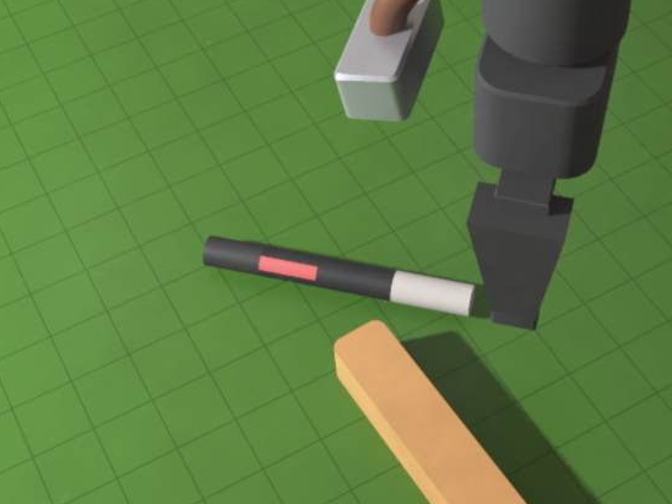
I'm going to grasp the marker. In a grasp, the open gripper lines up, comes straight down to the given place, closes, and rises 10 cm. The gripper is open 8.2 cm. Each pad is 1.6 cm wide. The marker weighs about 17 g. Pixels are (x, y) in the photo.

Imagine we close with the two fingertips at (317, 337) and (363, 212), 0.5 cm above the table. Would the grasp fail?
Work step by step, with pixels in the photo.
Way in: clear.
The fingers overlap it by 1.1 cm from their tips.
Width at the pads: 1.5 cm
Once gripped, the pads press on it head-on.
Weight: about 17 g
Center of mass: (338, 275), 0.0 cm horizontally from the middle of where it's gripped
The pads can hold that.
Answer: No
